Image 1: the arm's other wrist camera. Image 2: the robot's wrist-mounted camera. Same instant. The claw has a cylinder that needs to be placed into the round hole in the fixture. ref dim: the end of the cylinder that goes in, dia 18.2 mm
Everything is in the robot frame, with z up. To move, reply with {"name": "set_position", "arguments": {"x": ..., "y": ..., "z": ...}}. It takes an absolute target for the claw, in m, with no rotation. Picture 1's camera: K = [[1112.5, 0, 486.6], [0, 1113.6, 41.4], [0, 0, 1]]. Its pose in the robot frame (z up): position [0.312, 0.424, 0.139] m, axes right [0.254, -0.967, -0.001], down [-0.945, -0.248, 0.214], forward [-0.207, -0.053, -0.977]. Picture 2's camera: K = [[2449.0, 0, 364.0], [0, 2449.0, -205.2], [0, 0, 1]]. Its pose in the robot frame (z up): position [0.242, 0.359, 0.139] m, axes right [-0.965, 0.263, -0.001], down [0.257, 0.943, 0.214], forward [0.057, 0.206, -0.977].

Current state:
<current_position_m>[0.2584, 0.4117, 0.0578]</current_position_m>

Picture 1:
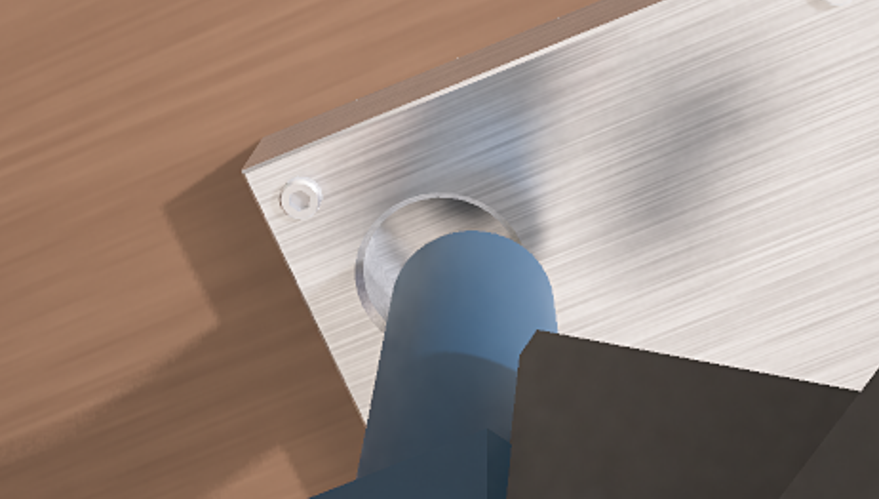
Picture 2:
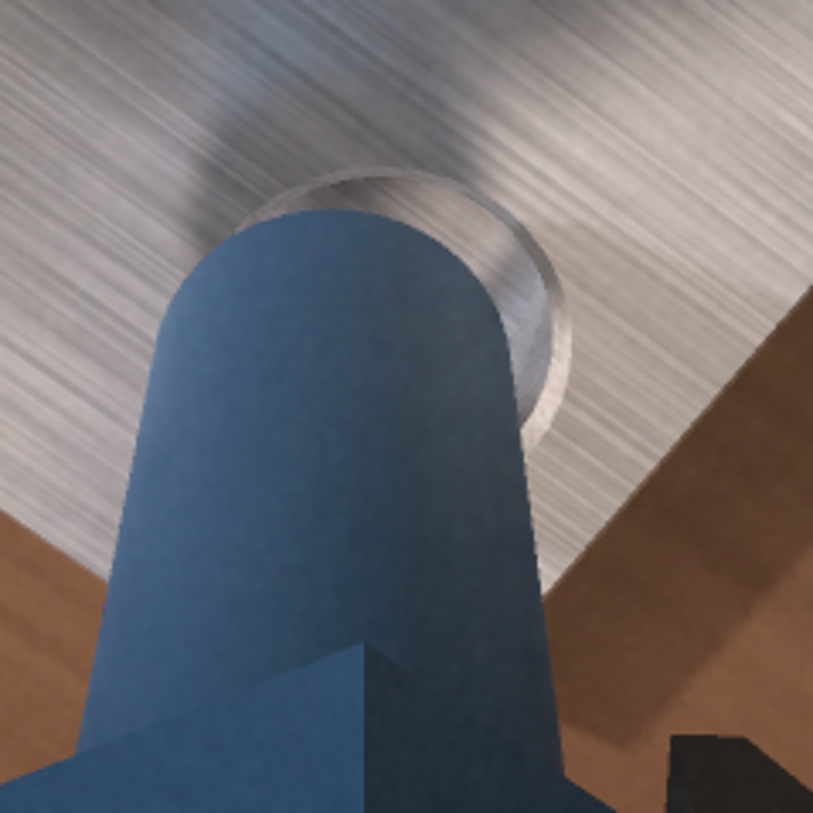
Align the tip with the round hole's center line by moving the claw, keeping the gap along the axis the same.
{"name": "set_position", "arguments": {"x": 0.2567, "y": 0.4153, "z": 0.0578}}
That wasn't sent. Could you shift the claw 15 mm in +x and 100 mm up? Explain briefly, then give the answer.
Now at [0.2584, 0.4117, 0.0578]
Move by [0.0150, 0.0000, 0.1000]
x: 0.2584 + 0.0150 = 0.2734
y: 0.4117 + 0.0000 = 0.4117
z: 0.0578 + 0.1000 = 0.1578
Answer: {"name": "set_position", "arguments": {"x": 0.2734, "y": 0.4117, "z": 0.1578}}
